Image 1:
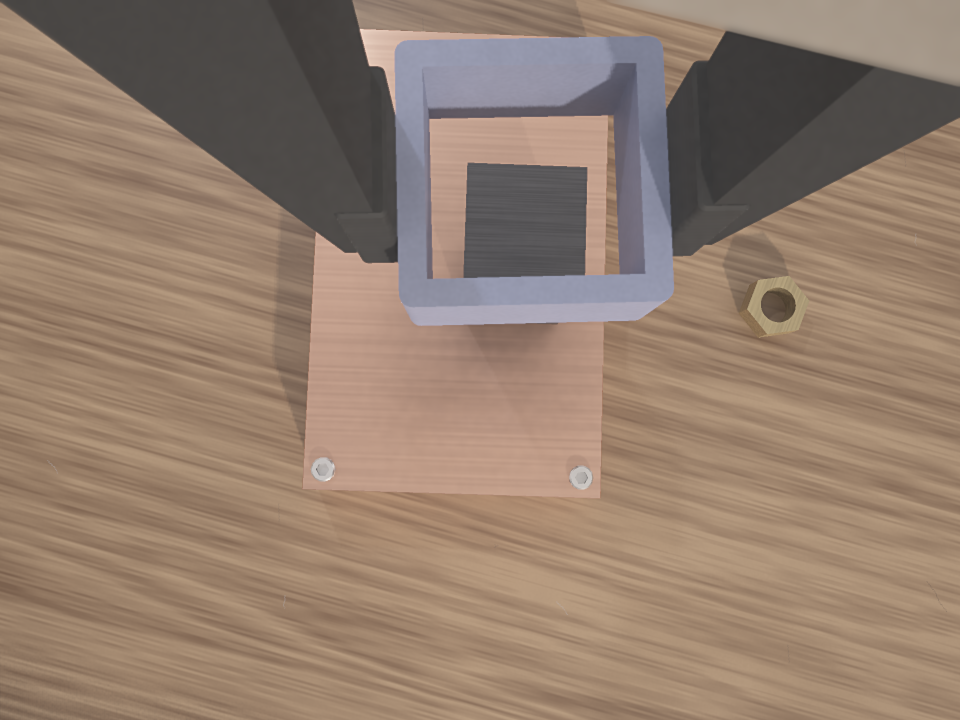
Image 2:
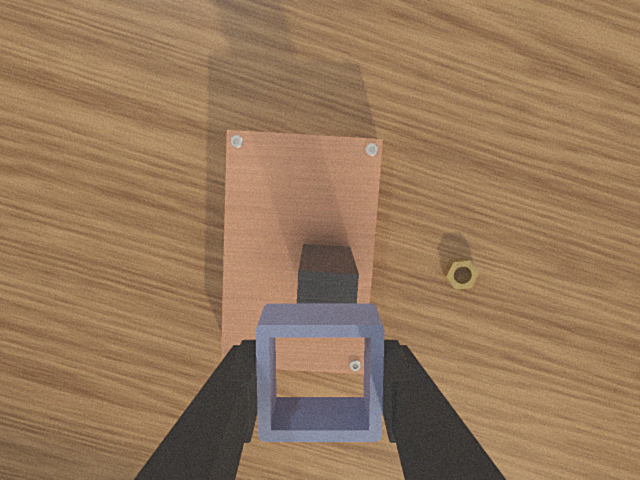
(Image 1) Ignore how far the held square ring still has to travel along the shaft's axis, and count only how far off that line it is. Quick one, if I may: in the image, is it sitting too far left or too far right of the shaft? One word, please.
left
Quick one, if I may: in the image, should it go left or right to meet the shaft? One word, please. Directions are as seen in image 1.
right
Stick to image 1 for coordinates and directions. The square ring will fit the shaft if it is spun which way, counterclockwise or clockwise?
clockwise
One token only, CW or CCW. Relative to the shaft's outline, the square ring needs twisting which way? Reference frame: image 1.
CW
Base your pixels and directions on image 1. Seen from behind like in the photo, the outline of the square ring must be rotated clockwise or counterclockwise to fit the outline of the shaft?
clockwise
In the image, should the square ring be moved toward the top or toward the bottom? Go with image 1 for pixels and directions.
Top
